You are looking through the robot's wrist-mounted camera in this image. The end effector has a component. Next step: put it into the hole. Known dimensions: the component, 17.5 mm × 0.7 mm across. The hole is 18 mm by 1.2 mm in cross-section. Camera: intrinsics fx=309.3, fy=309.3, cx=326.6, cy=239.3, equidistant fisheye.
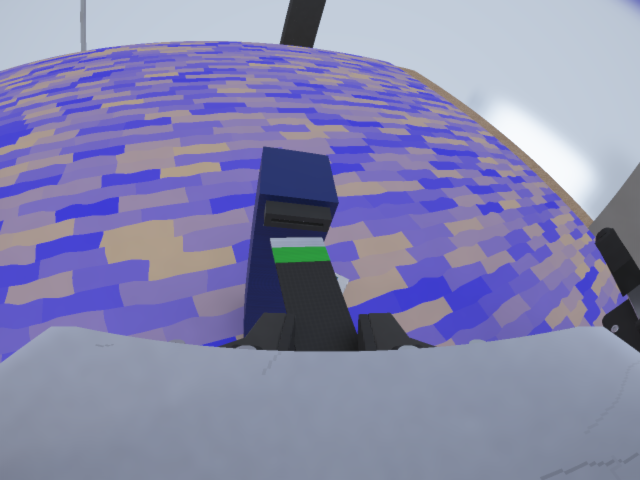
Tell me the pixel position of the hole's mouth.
(297,223)
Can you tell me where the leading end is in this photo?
(296,238)
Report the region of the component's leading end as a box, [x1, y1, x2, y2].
[270, 237, 321, 239]
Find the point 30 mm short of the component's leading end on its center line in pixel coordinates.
(320,320)
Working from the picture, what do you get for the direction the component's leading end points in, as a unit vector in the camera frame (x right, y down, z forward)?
[-0.27, -0.72, 0.63]
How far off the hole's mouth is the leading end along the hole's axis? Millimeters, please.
9 mm
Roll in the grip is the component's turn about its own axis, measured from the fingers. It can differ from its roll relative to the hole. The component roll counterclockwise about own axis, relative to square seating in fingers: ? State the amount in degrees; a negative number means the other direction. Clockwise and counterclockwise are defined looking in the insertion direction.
-16
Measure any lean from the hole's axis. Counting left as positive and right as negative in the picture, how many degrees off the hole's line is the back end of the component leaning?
-9°
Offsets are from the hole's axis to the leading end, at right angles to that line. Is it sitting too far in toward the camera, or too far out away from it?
Too far in toward the camera
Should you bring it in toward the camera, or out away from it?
Out away from it
